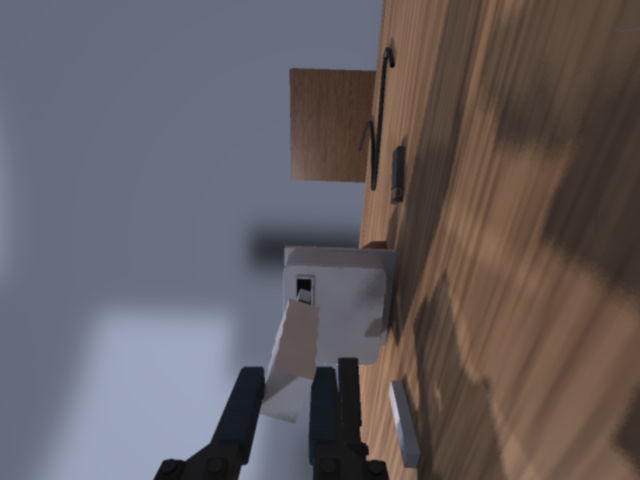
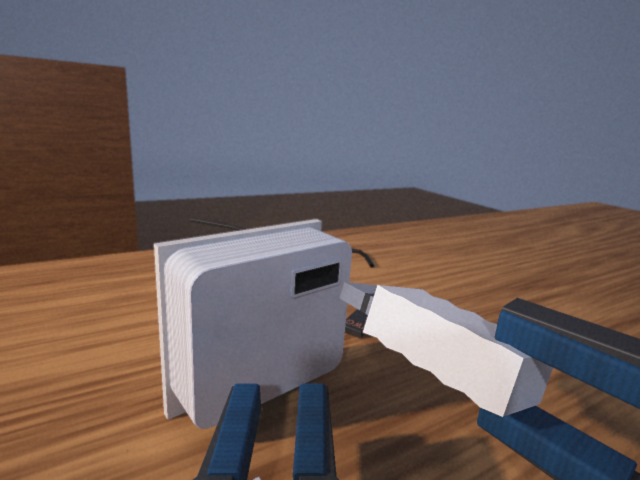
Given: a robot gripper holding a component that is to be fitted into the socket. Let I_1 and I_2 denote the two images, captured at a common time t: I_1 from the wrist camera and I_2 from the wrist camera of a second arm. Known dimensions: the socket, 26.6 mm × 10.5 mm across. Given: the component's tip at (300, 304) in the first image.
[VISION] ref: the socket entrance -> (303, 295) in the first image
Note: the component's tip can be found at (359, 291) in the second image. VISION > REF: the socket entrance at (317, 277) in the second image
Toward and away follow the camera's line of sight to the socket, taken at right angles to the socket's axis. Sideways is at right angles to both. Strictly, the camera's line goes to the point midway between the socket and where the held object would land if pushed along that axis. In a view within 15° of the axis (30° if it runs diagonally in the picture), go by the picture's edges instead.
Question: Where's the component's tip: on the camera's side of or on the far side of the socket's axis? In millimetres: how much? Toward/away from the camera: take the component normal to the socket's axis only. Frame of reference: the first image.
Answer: Camera's side, 5.6 mm
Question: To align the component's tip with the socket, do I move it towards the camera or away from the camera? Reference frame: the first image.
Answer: Away
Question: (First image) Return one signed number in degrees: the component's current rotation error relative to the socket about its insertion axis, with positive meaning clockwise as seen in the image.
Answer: 17
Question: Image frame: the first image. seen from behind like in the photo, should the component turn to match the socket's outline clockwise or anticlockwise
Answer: anticlockwise
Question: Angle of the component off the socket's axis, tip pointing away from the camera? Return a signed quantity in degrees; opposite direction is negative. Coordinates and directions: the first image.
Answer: -2
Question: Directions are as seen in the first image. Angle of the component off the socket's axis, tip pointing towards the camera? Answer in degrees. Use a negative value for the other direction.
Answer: 2
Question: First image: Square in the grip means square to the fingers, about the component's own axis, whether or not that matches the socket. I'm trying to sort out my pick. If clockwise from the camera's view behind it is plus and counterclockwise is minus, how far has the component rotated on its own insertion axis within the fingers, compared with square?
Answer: 19°
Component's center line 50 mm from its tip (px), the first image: (291, 358)
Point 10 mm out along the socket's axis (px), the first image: (302, 302)
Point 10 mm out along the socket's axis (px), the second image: (331, 285)
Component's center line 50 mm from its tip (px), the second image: (460, 344)
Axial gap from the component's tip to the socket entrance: 21.8 mm
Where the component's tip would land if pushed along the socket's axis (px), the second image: (327, 274)
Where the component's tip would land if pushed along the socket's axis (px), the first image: (302, 288)
